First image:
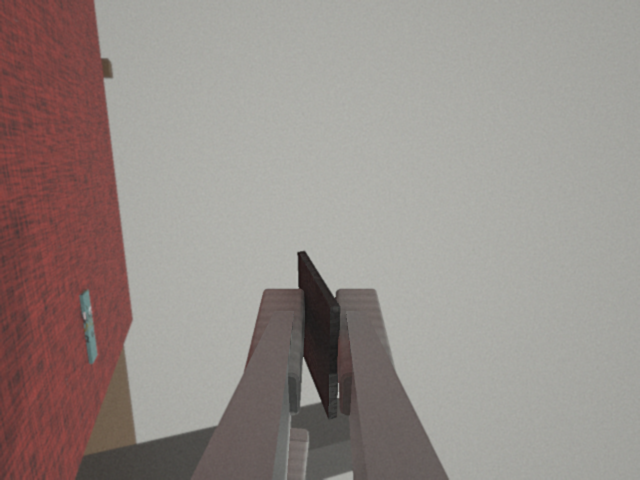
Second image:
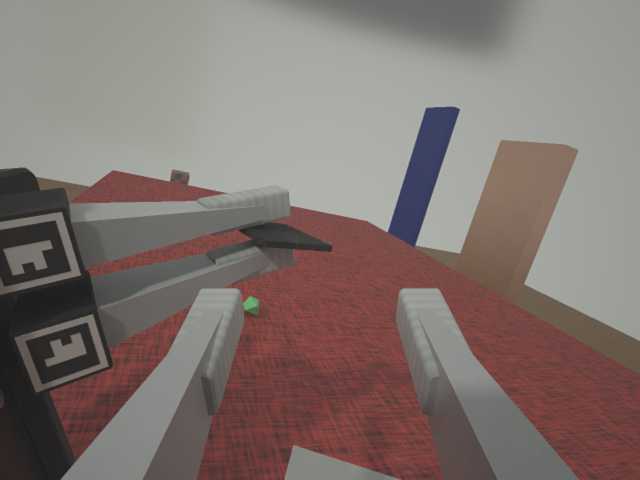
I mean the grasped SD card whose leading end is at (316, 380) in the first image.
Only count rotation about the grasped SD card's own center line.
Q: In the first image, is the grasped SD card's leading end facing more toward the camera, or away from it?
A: away

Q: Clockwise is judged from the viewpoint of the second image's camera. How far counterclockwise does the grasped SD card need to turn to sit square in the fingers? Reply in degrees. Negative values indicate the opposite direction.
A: 18

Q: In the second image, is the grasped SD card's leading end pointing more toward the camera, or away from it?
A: toward
